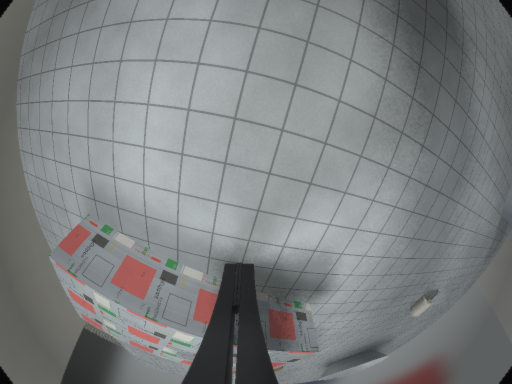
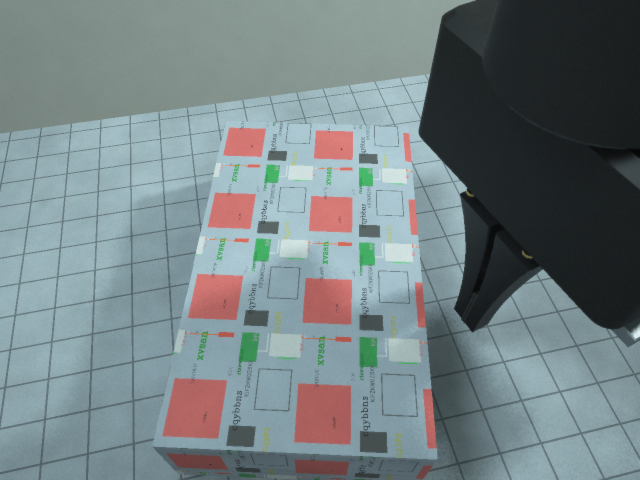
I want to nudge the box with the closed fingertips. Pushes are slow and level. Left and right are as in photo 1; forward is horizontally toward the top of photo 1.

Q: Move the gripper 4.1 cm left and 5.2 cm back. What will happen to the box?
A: It slides along with almost no turn.
